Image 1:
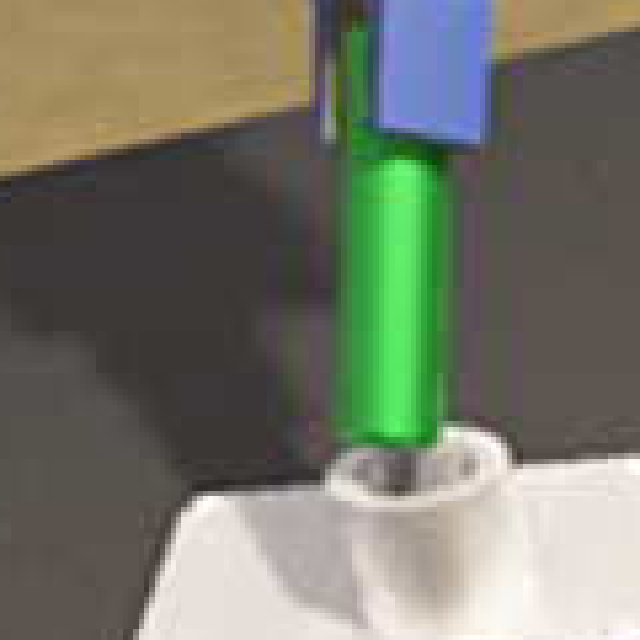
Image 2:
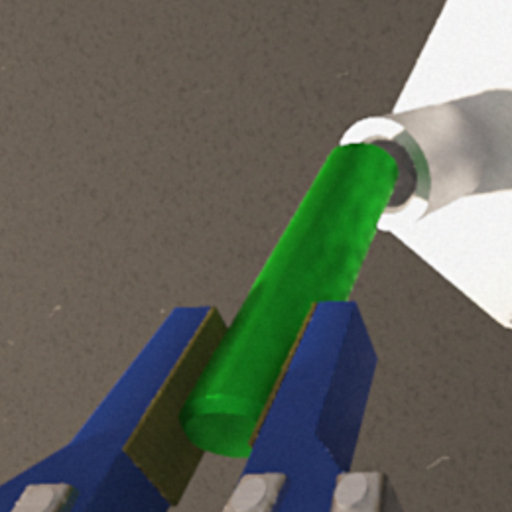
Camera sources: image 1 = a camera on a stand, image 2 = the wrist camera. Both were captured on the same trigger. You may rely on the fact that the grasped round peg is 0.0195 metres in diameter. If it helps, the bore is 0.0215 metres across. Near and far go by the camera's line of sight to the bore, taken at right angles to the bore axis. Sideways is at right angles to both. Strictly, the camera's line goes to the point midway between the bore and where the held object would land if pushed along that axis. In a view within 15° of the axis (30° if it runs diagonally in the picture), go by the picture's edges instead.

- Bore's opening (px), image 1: (417, 467)
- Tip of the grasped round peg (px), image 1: (388, 447)
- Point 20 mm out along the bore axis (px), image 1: (393, 372)
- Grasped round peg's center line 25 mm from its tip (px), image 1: (392, 315)
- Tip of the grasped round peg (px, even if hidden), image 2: (365, 164)
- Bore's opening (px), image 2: (382, 174)
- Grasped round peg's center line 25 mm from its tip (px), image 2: (334, 226)
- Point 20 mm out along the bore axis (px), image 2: (330, 194)
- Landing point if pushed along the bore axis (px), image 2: (380, 159)
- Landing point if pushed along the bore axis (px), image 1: (396, 476)
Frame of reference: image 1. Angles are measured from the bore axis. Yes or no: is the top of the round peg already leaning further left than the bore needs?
no
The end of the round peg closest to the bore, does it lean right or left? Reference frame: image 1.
It leans left.
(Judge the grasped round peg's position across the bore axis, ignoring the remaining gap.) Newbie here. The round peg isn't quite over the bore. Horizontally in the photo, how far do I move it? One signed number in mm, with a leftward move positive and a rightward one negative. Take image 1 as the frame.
-4 mm
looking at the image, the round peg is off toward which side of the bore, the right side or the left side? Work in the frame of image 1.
the left side
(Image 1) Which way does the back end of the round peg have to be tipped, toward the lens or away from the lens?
Toward the lens
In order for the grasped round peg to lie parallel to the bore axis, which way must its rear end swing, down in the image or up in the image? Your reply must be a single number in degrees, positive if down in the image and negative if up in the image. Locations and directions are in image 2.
-30.2
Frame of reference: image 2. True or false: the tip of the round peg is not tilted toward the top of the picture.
False
